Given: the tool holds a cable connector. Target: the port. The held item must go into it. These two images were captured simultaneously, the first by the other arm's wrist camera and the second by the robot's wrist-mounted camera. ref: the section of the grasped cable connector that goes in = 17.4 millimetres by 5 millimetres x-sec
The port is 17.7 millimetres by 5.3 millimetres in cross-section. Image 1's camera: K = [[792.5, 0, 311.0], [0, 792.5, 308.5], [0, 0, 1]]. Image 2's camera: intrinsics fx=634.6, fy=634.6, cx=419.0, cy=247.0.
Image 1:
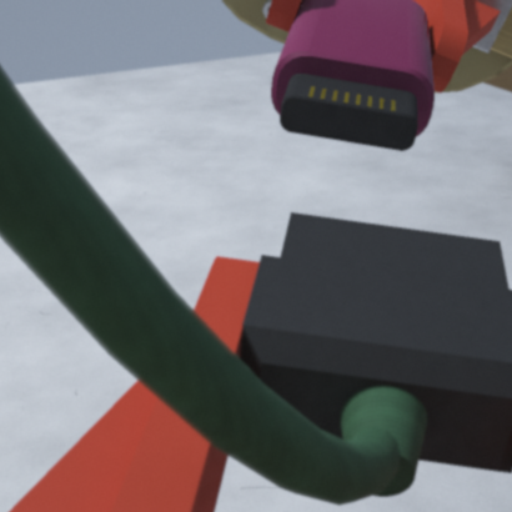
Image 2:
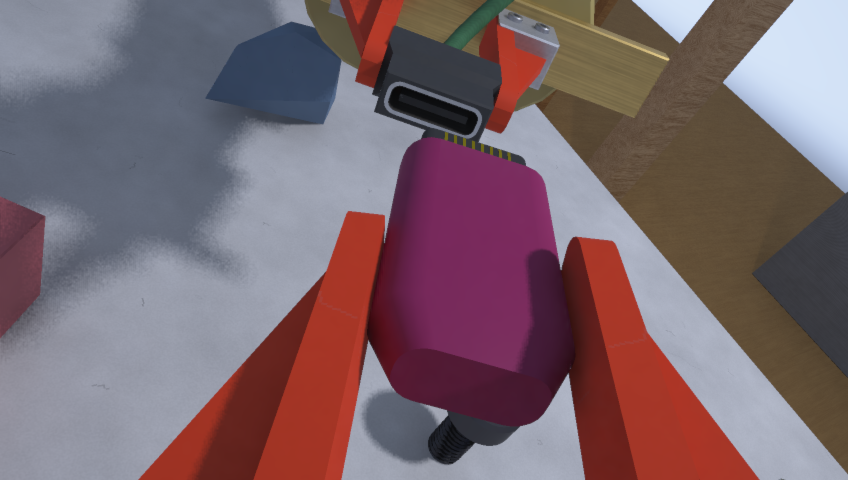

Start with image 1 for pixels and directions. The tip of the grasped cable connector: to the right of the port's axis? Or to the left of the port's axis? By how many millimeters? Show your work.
Tip at [348, 124], port at [388, 262]
Gap along the axis ≈ 23.1 mm
Pushed straight in, it lands at [335, 212]
Its miss has a component of 56.4 px to the left
Scale that way ≈ 9.64 px/mm
Offset = 56.4 / 9.64 = 5.9 mm
Answer: Left, 5.9 mm
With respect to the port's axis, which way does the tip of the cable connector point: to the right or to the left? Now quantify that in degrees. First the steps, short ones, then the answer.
Tip at [348, 124]
30 mm back along its center line: [359, 49]
If it were straight, that would be at [359, 49]
The difference has a component of 0.0 px to the right
At about 6.4 px/mm, that's 0.0 / 6.4 = 0.0 mm
Its back end leans asin(0.0 / 30) = 0° that way
Answer: 0 degrees
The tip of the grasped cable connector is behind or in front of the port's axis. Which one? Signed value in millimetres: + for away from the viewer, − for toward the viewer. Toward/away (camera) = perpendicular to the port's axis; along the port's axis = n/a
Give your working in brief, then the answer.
Image 1: tip at [348, 124], port at [388, 262]
Image 2: tip at [472, 154], port at [433, 110]
Let g be the gap along the axis, d the offset away from image 1's camera, and s the offset to the right in image 1
s ≈ -5.9 mm
In image 1 it looks 17.2 mm out along the axis: 0.53 g - 0.85 d - 0.06 s = 17.2
In image 2 it looks 6.0 mm out along the axis: 0.4 g + 0.88 d - 0.27 s = 6.0
Solving: g = 23.0 mm, d = -5.5 mm
Answer: -5.5
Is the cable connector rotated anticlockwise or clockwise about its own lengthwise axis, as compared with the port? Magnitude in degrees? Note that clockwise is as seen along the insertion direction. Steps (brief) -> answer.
Across its tip, its midline runs from [280, 112] to [416, 135]
Matched to the port, that would run from [279, 114] to [416, 133]
So it's rolled about 2° anticlockwise
Answer: Anticlockwise, 2 degrees
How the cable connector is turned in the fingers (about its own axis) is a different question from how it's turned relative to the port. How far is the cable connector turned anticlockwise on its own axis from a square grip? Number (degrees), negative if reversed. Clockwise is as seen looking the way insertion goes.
-12
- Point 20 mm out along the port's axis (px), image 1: [390, 177]
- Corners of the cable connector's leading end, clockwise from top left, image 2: [425, 124], [528, 157], [516, 183], [416, 151]
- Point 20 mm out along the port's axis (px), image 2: [426, 159]
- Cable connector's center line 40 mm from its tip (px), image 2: [471, 322]
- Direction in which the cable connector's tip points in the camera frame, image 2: [0.07, -0.58, 0.81]
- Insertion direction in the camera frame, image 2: [0.07, -0.58, 0.81]
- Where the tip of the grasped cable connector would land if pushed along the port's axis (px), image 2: [472, 98]
